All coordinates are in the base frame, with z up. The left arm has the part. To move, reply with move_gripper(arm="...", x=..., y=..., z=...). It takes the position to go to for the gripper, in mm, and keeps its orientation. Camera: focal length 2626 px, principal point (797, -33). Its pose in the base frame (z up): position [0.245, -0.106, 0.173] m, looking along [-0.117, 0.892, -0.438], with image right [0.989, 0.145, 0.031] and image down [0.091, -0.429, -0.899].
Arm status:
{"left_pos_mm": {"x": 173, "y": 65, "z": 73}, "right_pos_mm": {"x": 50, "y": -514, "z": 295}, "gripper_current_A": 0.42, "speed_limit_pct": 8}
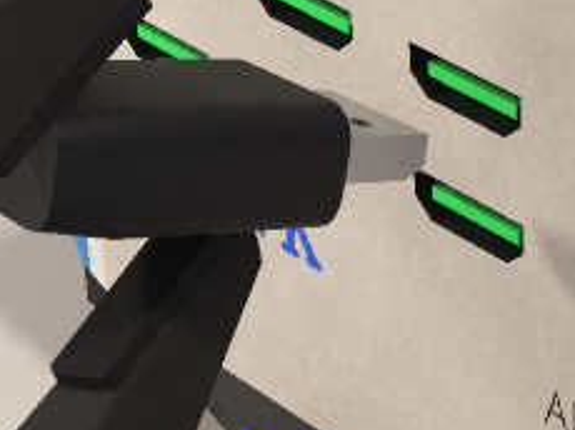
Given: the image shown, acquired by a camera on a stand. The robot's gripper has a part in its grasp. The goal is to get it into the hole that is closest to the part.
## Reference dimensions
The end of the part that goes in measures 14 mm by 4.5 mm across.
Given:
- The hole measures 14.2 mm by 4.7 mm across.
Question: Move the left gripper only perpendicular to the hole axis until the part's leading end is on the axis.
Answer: move_gripper(arm="left", x=172, y=65, z=73)
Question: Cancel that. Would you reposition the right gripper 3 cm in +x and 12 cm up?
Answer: move_gripper(arm="right", x=80, y=-514, z=415)
